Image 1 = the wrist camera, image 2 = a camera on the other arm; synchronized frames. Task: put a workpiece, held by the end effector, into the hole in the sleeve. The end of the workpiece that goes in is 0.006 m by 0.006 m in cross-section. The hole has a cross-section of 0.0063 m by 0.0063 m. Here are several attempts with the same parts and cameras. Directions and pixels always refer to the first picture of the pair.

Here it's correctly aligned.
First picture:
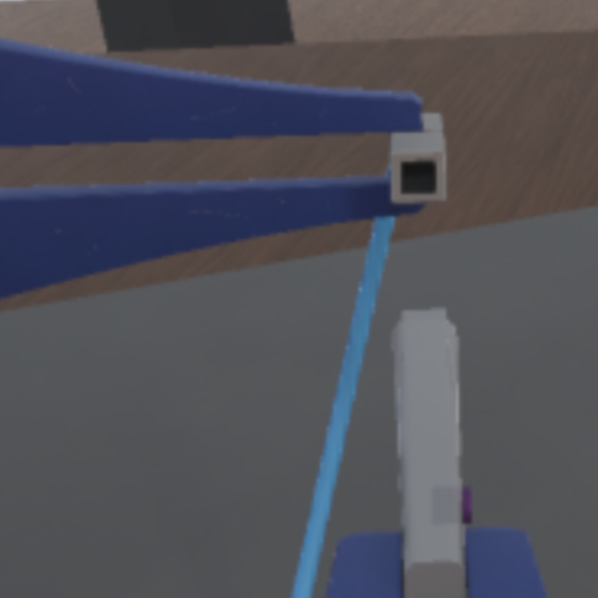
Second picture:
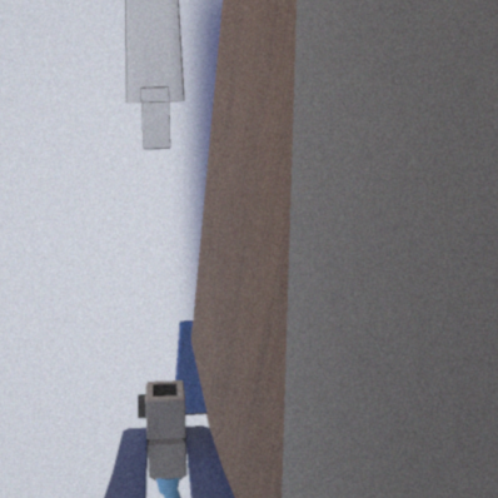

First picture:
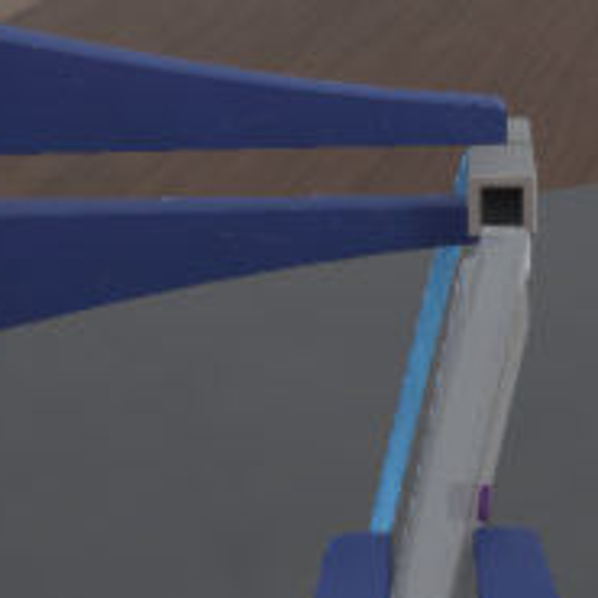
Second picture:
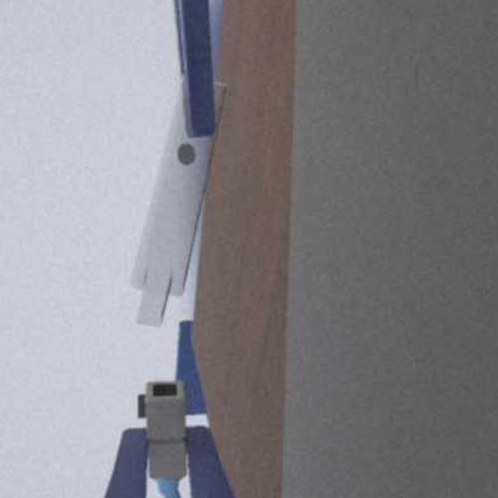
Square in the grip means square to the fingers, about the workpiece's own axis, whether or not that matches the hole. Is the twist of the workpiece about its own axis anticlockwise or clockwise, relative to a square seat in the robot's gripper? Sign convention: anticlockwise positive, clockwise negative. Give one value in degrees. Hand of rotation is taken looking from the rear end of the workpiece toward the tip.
2
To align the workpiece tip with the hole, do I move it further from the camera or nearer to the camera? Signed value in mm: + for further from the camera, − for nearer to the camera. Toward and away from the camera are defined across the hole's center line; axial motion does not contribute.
3.3
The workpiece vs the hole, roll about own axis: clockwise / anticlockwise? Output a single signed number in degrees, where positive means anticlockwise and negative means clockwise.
0
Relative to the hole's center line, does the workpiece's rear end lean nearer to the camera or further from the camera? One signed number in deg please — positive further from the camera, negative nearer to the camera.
13

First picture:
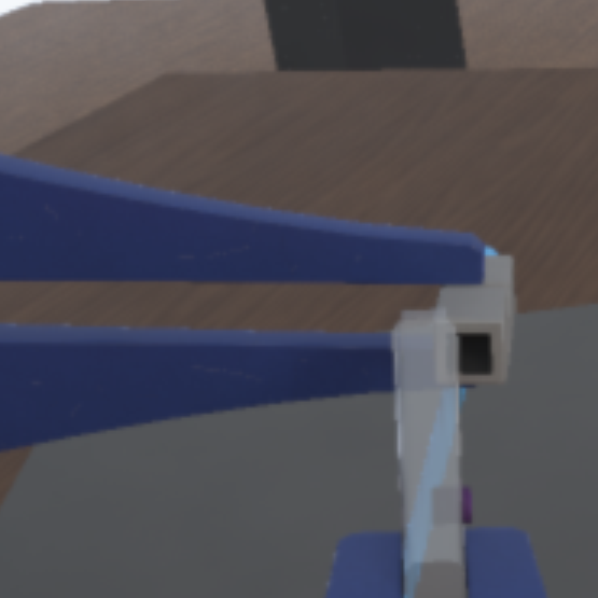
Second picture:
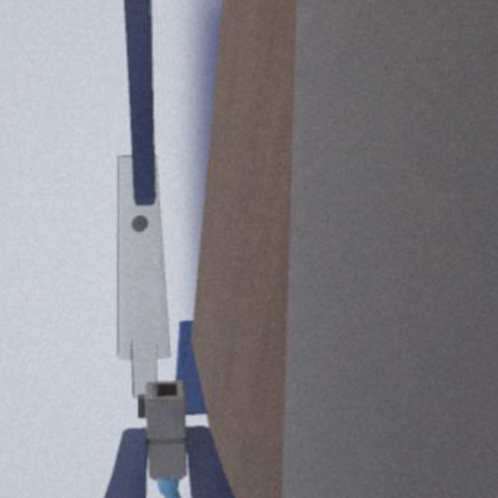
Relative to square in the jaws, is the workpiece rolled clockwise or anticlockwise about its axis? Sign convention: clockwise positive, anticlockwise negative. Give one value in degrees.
0
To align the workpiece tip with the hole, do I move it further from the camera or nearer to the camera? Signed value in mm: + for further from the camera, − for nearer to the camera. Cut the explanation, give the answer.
3.2
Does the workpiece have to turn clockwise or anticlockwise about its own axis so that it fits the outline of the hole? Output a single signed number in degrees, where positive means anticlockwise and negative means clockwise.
1
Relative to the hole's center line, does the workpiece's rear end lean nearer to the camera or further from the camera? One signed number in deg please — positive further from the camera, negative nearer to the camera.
-2

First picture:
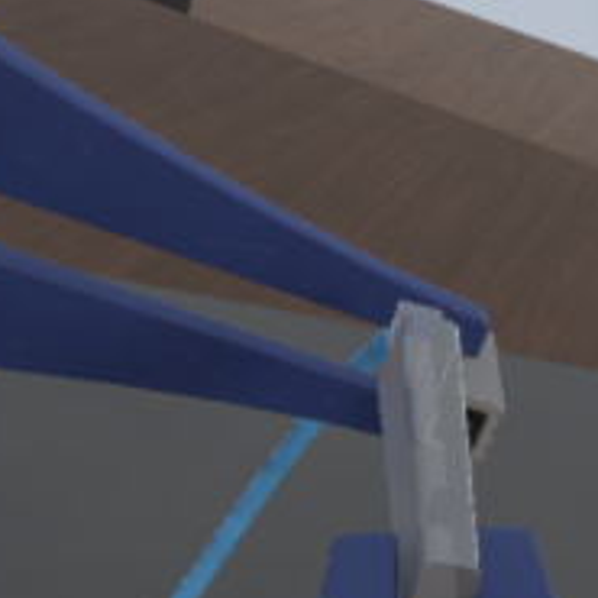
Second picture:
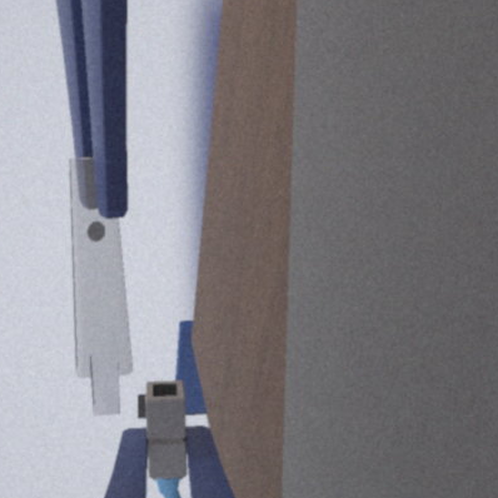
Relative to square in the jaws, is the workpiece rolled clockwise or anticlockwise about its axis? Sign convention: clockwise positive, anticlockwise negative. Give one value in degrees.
19
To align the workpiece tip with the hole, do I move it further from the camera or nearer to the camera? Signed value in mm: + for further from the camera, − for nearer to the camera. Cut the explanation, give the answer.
17.1
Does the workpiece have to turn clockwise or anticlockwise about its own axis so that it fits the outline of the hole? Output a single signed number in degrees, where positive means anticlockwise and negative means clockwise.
-5
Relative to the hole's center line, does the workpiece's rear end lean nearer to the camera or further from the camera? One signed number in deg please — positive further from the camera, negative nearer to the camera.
1

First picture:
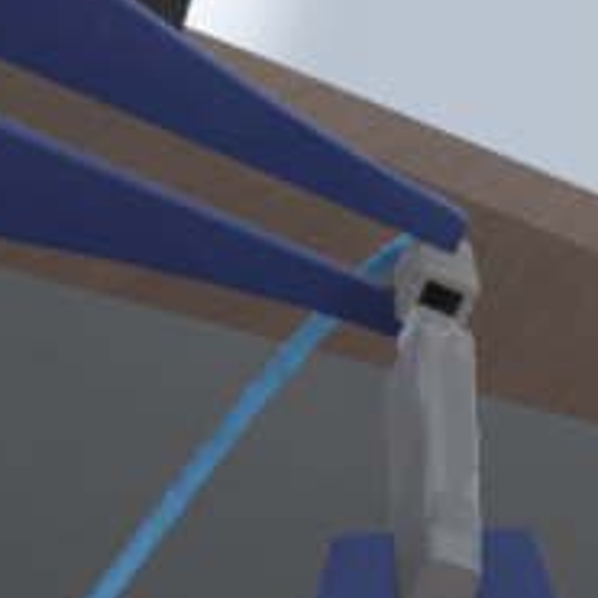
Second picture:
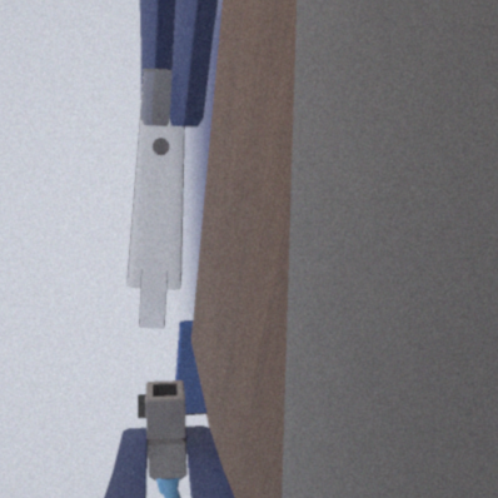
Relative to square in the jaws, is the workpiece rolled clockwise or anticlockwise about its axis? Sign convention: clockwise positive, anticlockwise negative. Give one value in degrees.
27
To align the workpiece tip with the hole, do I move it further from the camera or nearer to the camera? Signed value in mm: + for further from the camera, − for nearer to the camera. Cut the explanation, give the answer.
4.0
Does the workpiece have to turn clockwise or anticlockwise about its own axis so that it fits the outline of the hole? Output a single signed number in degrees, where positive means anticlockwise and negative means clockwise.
1
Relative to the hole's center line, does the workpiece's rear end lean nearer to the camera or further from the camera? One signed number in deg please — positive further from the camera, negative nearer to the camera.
5
